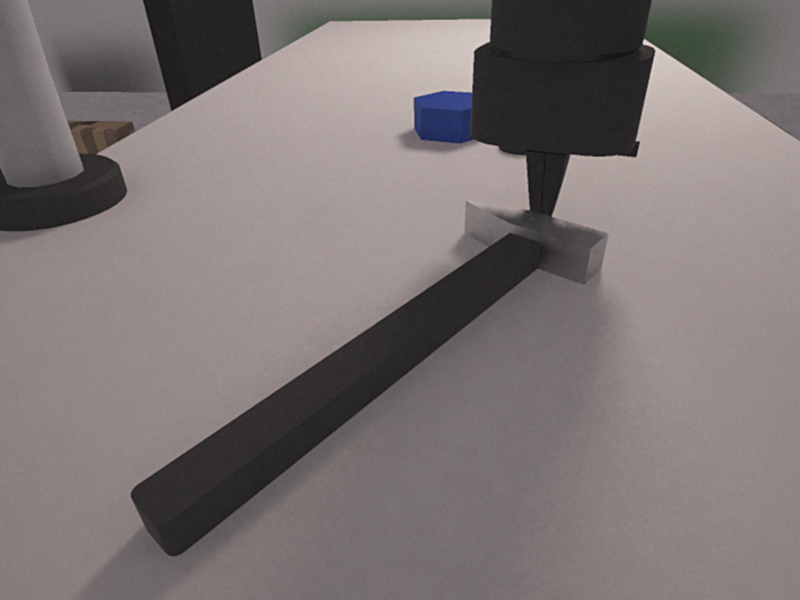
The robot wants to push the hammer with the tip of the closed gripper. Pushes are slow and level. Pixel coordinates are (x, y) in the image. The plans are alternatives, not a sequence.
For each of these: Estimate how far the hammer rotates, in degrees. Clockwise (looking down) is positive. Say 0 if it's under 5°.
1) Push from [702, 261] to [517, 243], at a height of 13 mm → -12
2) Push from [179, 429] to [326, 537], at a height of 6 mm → -17
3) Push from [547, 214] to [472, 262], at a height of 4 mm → -33
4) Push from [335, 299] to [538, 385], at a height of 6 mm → -39
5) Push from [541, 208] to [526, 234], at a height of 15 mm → 0
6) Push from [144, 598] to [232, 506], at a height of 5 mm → 0
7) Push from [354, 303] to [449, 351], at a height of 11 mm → -20
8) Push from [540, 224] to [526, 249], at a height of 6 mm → 0
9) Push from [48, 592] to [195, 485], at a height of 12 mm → 0
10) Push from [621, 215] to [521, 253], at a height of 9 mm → 0
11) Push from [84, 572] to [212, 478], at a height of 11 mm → 0
